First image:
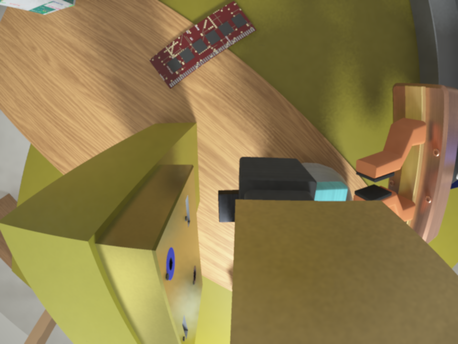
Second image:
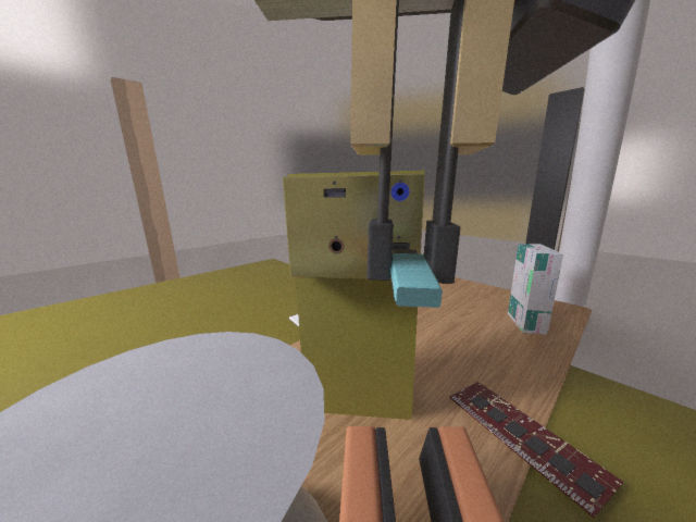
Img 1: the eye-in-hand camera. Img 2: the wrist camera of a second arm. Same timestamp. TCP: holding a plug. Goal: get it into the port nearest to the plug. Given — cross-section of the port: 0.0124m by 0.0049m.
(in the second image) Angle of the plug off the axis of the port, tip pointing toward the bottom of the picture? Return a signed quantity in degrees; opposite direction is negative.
-3
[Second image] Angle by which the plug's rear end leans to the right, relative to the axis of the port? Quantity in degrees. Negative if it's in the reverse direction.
1
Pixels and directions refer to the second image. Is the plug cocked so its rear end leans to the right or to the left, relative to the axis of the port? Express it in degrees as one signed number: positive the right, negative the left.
1
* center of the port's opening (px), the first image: (187, 211)
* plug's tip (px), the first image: (218, 206)
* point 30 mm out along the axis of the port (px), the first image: (264, 212)
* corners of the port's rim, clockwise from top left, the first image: (187, 194), (190, 221), (188, 228), (185, 200)
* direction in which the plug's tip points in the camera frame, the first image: [-1.00, 0.03, -0.03]
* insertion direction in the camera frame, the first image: [-1.00, -0.01, 0.01]
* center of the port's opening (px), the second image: (398, 246)
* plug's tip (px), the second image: (403, 253)
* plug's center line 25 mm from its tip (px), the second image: (409, 269)
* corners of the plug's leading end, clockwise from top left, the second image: (392, 248), (416, 249), (415, 257), (392, 256)
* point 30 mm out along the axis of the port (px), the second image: (402, 260)
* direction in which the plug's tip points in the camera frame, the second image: [0.10, -0.32, 0.94]
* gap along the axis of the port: 12 mm
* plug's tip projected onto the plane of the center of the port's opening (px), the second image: (402, 248)
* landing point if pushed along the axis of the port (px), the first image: (187, 205)
